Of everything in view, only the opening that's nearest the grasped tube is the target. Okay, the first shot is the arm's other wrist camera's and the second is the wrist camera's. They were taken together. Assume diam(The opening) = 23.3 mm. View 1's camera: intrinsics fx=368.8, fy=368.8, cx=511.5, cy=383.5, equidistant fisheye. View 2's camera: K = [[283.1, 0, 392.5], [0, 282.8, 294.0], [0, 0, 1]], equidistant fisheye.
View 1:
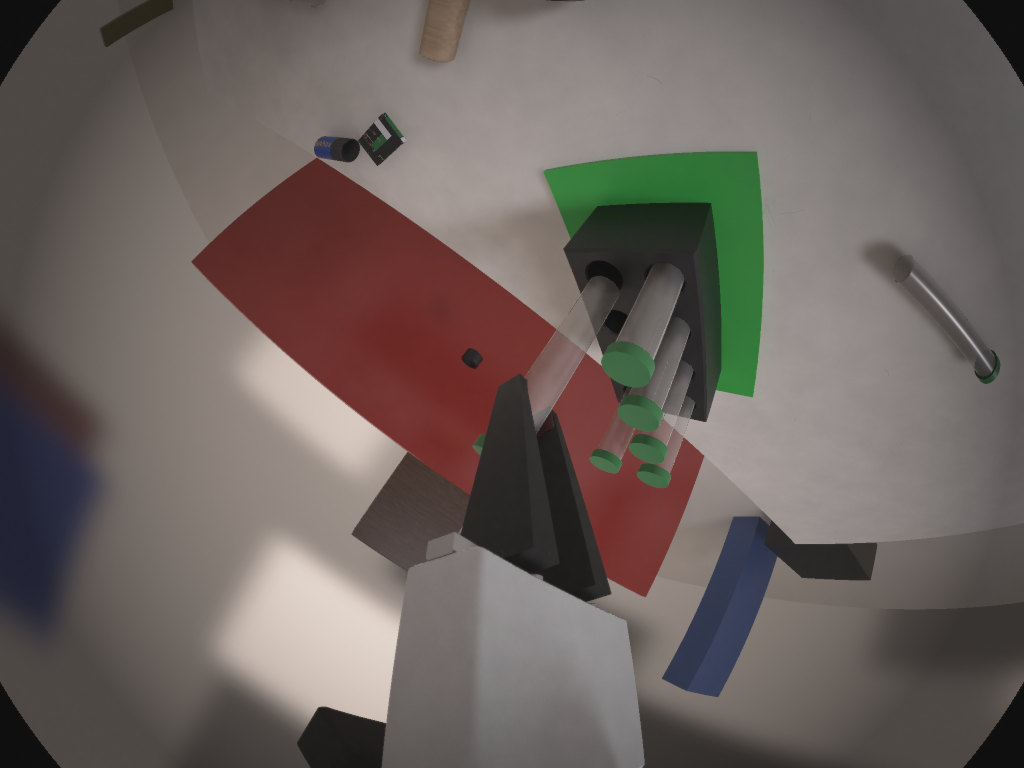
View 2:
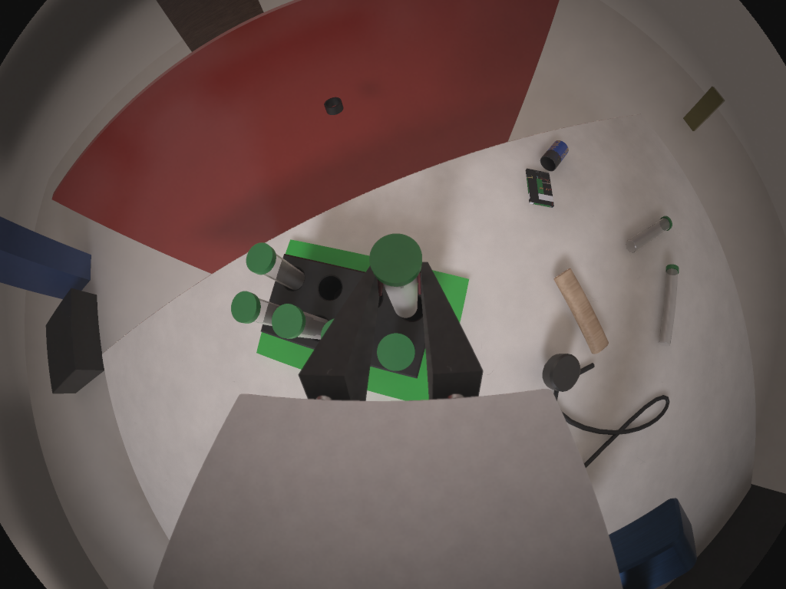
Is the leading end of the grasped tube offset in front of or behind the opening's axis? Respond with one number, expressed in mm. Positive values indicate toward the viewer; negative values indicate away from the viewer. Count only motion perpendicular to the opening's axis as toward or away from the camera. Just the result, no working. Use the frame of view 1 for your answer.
-3.7
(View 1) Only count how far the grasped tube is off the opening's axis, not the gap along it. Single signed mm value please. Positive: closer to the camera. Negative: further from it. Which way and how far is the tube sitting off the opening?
-3.7
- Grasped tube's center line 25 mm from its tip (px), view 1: [587, 315]
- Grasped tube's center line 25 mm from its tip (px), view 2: [404, 300]
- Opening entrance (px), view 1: [603, 277]
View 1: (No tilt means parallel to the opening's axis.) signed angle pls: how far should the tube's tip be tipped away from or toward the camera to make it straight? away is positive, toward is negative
+2°
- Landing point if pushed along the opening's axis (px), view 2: [405, 307]
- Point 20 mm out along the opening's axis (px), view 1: [591, 297]
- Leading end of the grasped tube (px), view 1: [604, 288]
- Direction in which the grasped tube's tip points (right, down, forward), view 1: [0.53, -0.76, 0.37]
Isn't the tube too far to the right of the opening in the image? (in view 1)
Yes
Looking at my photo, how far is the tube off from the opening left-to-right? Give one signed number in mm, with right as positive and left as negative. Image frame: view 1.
+3.8 mm
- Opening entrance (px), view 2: [411, 308]
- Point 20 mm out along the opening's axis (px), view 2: [411, 304]
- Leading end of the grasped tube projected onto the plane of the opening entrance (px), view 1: [607, 284]
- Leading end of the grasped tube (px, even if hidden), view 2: [405, 306]
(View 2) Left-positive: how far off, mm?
5.3 mm
